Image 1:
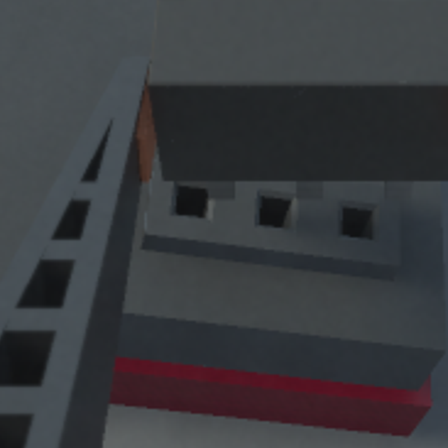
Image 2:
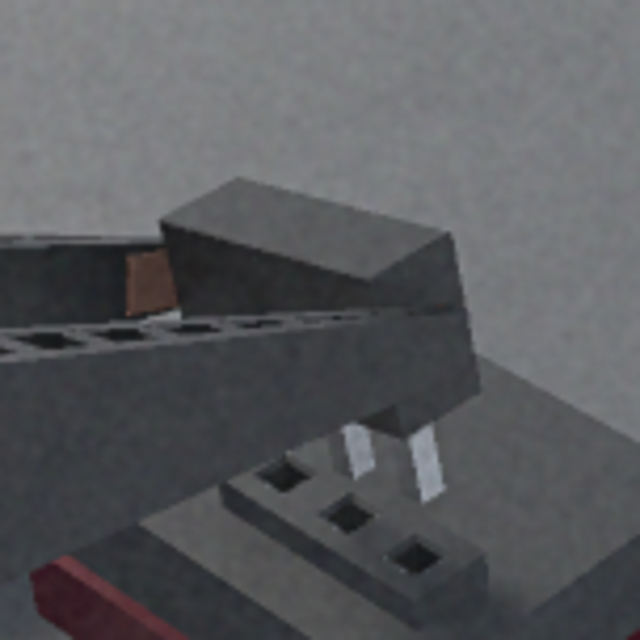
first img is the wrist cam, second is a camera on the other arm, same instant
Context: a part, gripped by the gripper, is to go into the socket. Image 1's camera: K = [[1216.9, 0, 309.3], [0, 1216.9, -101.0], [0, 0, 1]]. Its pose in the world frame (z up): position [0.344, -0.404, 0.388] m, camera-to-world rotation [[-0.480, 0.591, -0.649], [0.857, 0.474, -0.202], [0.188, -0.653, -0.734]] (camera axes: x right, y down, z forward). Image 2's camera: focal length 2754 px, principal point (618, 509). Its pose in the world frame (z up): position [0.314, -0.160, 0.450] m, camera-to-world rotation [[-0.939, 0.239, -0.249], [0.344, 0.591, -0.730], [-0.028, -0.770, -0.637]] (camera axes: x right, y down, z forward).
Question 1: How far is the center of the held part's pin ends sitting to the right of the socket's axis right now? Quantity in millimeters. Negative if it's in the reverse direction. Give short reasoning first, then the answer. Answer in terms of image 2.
Bottom at (354, 469), socket at (349, 513)
Gap along the axis ≈ 9.2 mm
Pushed straight in, it lands at (361, 527)
Its miss has a component of 10.4 px right
Scale that way ≈ 8.08 px/mm
Offset = 10.4 / 8.08 = 1.3 mm
Answer: 1.3

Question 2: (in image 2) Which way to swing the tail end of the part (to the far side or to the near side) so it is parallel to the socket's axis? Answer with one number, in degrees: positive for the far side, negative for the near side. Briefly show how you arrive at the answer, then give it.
If it were straight, the part would be seen about 52° from end-on
It's seen about 62° from end-on
Its tail end leans 62 - 52 = 10° to the far side, so its bottom points to the near side
Answer: -10

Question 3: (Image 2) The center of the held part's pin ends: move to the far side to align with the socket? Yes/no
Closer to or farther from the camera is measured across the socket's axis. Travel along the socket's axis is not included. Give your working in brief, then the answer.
Image 2: bottom at (354, 469), socket at (349, 513)
Image 1: bottom at (309, 187), socket at (276, 210)
Let g be the gap along the axis, d the offset away from image 2's camera, and s the offset to the right in image 2
s ≈ 1.3 mm
In image 2 it looks 5.3 mm out along the axis: 0.77 g + 0.63 d = 5.3
In image 1 it looks 3.2 mm across the axis (right is positive): -0.91 d + 0.4 s = 3.2
Solving: g = 9.3 mm, d = -2.9 mm
Answer: Yes
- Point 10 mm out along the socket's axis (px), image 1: (288, 176)
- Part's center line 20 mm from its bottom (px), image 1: (309, 102)
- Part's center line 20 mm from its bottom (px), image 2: (322, 323)
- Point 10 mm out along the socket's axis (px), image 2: (341, 450)
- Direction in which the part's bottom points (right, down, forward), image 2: [0.14, 0.85, 0.50]
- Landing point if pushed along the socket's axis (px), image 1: (297, 218)
